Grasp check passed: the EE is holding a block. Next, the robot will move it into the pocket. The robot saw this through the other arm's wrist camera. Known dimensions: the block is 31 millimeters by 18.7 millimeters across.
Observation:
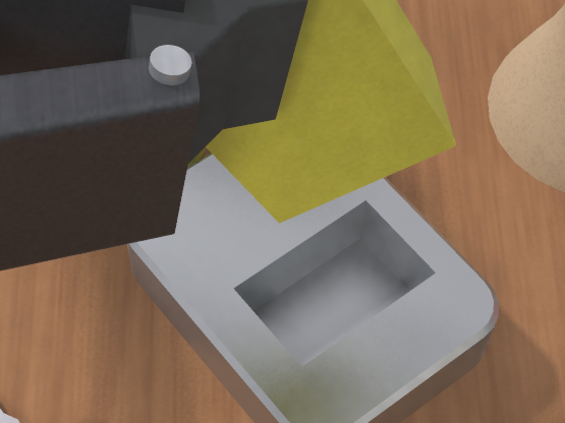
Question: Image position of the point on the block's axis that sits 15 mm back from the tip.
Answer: [316, 90]
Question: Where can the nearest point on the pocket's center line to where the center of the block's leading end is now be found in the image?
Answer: [351, 137]
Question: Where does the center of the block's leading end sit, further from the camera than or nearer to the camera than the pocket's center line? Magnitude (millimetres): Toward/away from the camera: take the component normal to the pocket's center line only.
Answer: nearer, 0.9 mm
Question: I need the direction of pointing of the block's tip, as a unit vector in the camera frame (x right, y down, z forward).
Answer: [0.47, 0.38, 0.80]
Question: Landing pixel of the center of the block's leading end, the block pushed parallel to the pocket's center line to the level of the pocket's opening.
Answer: [339, 285]
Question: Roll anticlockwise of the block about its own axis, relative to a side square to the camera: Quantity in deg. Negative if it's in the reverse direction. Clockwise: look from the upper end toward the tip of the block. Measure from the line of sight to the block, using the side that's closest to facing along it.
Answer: -19
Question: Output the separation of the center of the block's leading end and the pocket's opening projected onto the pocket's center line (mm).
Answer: 46.7 mm
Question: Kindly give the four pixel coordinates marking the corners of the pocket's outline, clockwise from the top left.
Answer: [233, 288], [365, 200], [435, 272], [301, 366]
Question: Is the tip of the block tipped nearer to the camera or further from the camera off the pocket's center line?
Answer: further
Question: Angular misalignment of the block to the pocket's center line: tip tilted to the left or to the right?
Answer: right
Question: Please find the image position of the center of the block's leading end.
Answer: [356, 143]
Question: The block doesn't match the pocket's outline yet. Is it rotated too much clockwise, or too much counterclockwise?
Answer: It's rotated too much clockwise.
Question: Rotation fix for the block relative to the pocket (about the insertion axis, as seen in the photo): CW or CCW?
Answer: CCW
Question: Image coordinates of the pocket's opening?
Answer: [335, 280]
